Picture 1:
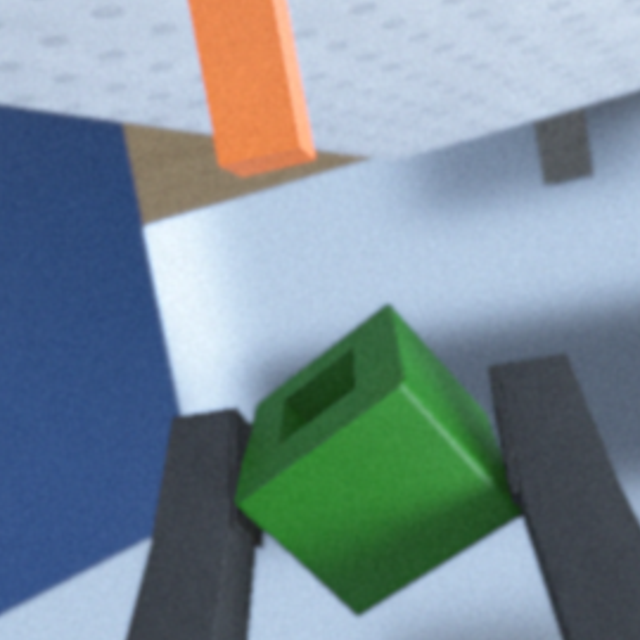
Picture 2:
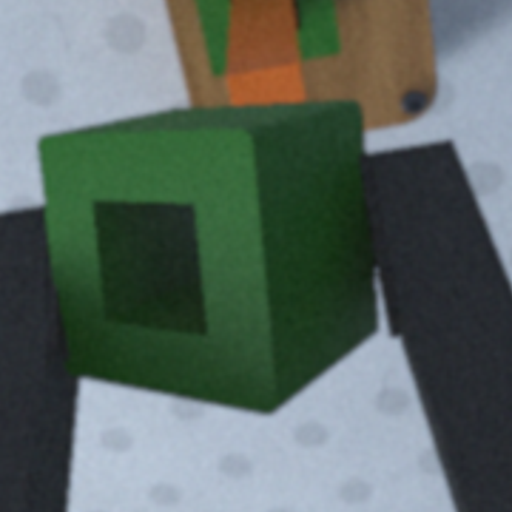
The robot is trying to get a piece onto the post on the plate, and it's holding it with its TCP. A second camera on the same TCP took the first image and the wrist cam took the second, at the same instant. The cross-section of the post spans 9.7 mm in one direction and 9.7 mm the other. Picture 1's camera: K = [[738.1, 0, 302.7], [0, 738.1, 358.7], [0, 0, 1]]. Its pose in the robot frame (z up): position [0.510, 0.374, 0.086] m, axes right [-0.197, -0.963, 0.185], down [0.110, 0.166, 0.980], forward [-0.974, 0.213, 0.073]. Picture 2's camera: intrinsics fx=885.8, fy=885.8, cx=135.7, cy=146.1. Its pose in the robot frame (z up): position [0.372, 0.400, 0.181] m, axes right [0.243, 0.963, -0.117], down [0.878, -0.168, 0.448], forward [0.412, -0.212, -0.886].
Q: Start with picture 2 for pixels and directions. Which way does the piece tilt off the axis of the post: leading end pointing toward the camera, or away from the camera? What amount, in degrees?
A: away, 17 degrees
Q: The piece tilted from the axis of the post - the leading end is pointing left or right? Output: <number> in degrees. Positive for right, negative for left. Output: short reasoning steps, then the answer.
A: Leading end at [267, 214]
20 mm back along its center line: [157, 261]
If it were straight, that would be at [270, 329]
The difference has a component of 110.8 px left
At about 11.02 px/mm, that's 110.8 / 11.02 = 10.1 mm
Its rear end leans asin(10.1 / 20) = 30° that way, so its leading end points right
Final answer: 30
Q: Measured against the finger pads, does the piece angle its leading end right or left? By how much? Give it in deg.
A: right, 27 degrees
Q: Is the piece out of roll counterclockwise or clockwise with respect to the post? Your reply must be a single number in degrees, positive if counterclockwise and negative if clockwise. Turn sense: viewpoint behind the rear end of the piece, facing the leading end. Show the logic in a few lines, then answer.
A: Across its leading end, its midline runs from [256, 103] to [277, 322]
Matched to the post, that would run from [256, 103] to [277, 322]
So it's rolled about 0°
Final answer: 0
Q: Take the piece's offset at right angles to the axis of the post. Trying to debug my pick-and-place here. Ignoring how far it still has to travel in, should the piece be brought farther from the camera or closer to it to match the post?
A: Closer
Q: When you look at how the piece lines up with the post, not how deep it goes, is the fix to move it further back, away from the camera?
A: No
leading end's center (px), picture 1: [317, 394]
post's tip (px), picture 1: [269, 162]
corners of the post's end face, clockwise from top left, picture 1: [219, 165], [300, 146], [315, 159], [242, 176]
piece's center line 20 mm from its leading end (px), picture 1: [417, 499]
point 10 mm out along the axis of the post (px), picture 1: [284, 244]
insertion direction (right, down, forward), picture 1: [-0.18, -0.98, -0.07]
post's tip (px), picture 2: [268, 102]
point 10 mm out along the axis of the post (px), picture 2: [269, 133]
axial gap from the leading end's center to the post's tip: 28.7 mm
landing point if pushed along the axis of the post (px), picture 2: [264, 107]
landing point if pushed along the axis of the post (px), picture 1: [273, 160]
